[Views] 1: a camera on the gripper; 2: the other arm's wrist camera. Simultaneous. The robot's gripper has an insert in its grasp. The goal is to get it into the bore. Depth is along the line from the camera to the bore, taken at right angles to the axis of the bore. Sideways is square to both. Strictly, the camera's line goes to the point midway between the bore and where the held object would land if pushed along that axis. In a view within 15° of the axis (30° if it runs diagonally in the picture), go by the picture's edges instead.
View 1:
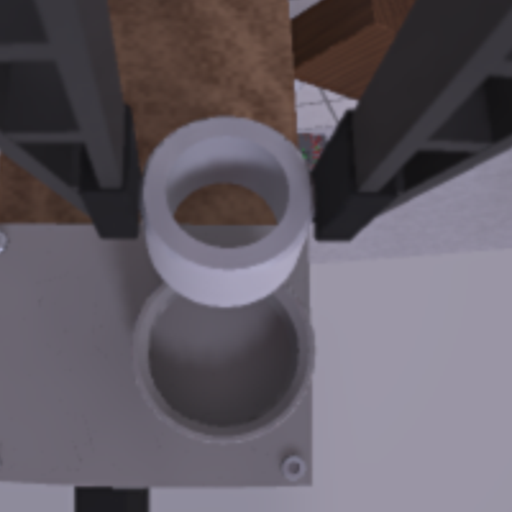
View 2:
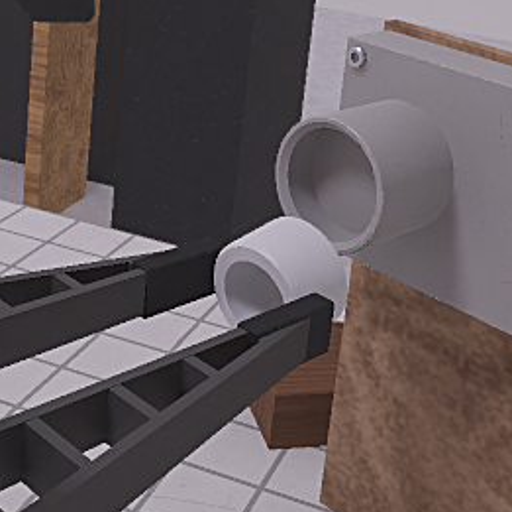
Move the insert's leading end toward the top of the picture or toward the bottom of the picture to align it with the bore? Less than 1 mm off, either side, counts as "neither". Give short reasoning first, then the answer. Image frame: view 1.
Leading end at (224, 231), bore at (224, 350)
Gap along the axis ≈ 6.9 mm
Pushed straight in, it lands at (222, 238)
Its miss has a component of 111.7 px toward the top of the picture
Scale that way ≈ 4.39 px/mm
Offset = 111.7 / 4.39 = 25.4 mm
Answer: Down

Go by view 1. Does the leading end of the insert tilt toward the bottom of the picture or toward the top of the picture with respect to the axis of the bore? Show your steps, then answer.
Leading end at (224, 231)
20 mm back along its center line: (227, 192)
If it were straight, that would be at (231, 206)
The difference has a component of 14.6 px toward the top of the picture
At about 5.0 px/mm, that's 14.6 / 5.0 = 2.9 mm
Its rear end leans asin(2.9 / 20) = 8° that way, so its leading end points toward the bottom of the picture
Answer: Down

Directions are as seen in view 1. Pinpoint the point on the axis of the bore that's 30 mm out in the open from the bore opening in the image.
(235, 338)

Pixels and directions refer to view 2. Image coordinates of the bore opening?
(326, 186)

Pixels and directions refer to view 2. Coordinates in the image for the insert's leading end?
(301, 271)

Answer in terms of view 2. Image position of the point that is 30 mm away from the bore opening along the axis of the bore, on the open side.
(256, 207)

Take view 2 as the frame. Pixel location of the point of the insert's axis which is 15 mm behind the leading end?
(268, 291)

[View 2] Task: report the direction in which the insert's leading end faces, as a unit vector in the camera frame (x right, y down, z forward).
[0.68, -0.25, 0.69]

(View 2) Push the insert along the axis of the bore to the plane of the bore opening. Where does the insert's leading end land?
(316, 265)

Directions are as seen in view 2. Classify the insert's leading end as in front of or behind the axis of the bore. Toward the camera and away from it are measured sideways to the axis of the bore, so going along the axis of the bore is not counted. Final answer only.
Behind
